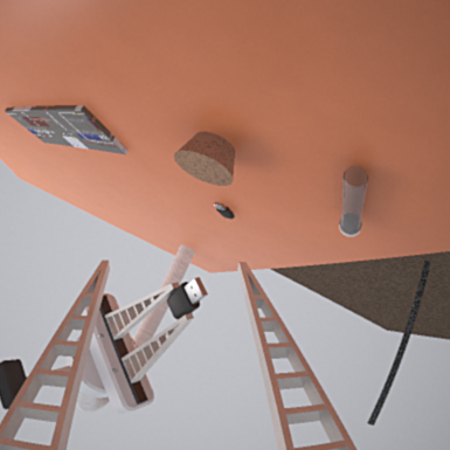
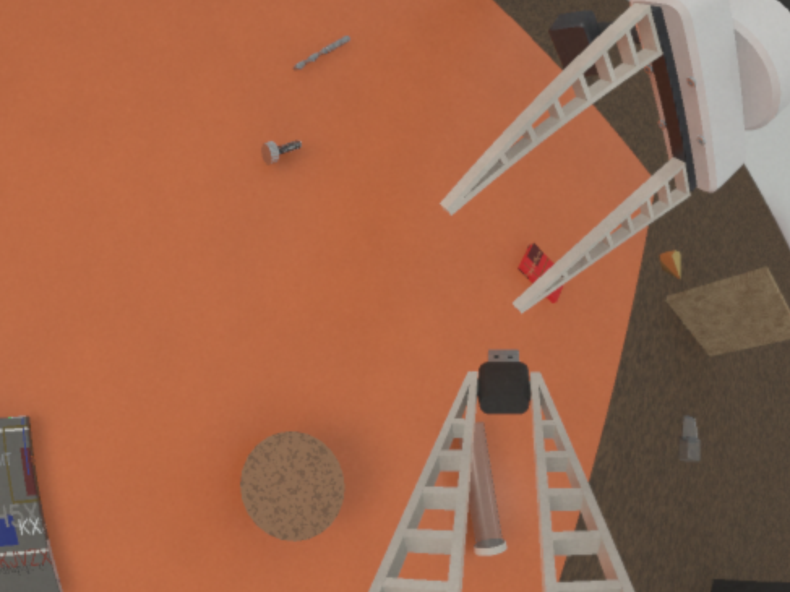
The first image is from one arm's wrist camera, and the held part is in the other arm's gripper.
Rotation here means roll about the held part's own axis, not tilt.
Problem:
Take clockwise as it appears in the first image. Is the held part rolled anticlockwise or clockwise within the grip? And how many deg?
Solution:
0.0 deg
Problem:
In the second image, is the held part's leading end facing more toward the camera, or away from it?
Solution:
away
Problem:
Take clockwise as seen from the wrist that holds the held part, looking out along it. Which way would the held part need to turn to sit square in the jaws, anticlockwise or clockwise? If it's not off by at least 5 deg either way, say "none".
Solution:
none
